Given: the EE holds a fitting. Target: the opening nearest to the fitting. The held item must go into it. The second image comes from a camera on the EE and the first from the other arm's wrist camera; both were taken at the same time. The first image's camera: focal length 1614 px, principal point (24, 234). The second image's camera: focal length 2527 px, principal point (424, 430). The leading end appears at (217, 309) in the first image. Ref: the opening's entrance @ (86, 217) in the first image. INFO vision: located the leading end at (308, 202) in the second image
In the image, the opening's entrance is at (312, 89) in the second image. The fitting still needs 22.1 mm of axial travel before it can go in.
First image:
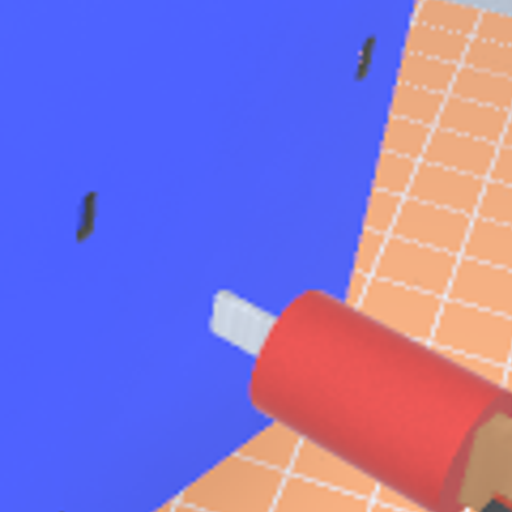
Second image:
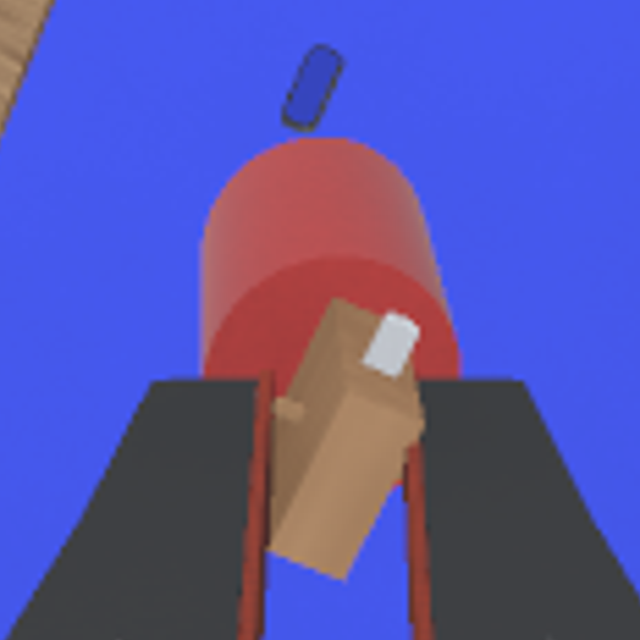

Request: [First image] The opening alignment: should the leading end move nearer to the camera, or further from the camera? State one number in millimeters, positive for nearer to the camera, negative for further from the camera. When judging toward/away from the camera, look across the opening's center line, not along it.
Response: 1.9

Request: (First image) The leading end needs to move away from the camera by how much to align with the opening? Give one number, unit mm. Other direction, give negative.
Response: -1.9

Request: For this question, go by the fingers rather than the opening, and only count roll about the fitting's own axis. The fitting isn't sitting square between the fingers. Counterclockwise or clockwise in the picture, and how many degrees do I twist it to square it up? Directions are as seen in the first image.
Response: Counterclockwise, 25°

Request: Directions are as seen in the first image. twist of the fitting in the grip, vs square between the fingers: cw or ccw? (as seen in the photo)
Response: cw

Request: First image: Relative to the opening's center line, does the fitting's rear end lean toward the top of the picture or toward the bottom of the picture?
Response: up

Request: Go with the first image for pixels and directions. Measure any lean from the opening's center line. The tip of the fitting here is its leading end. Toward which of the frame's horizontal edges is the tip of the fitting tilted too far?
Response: Toward the bottom edge
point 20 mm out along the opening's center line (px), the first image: (202, 291)
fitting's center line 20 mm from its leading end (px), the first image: (350, 385)
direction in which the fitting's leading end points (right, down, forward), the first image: [-0.72, -0.42, 0.55]
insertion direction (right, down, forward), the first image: [-0.70, -0.47, 0.54]
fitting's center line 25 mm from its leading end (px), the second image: (323, 317)
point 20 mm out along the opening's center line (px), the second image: (310, 166)
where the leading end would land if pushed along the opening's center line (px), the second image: (310, 114)
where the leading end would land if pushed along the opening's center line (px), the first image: (89, 227)
